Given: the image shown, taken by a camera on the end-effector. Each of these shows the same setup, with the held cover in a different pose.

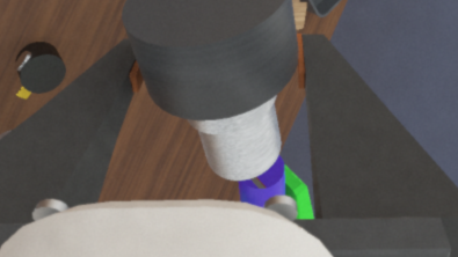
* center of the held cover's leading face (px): [243, 146]

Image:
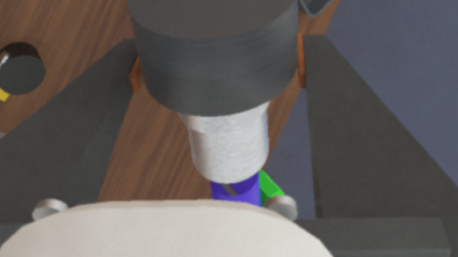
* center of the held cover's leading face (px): [230, 150]

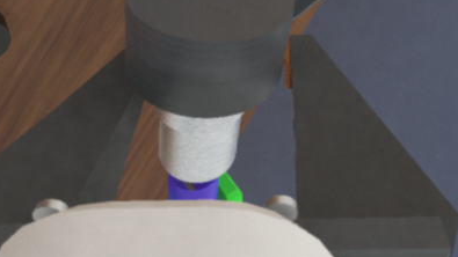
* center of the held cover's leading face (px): [197, 149]

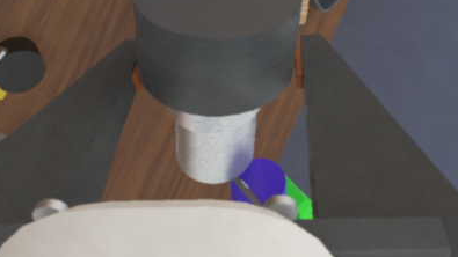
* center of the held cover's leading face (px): [215, 150]

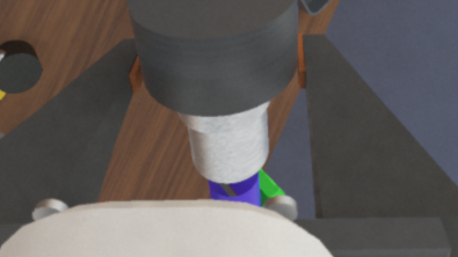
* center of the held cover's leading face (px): [230, 150]

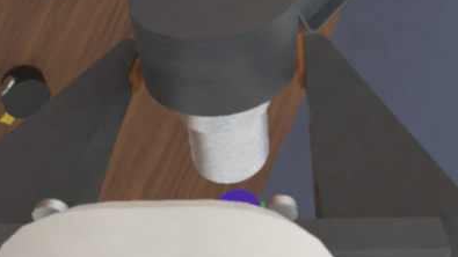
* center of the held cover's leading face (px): [230, 150]

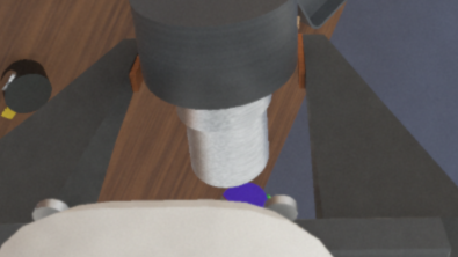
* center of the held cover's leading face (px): [230, 155]

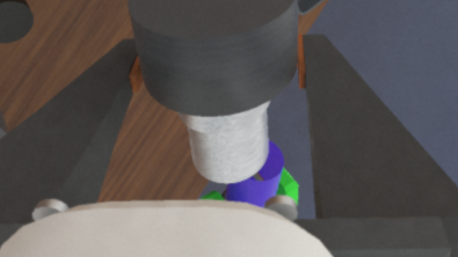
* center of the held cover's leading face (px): [230, 150]
